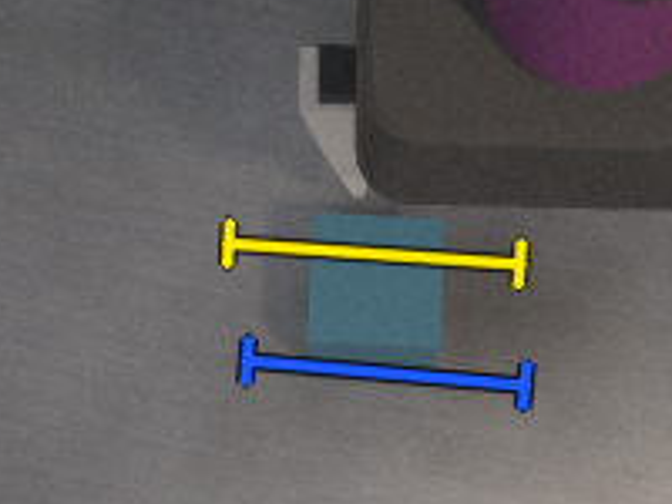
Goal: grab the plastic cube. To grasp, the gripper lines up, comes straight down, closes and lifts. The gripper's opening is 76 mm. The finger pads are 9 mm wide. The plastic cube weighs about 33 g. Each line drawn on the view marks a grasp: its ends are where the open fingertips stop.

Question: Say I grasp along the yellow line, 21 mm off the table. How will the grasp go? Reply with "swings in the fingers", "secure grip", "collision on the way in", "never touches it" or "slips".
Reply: secure grip
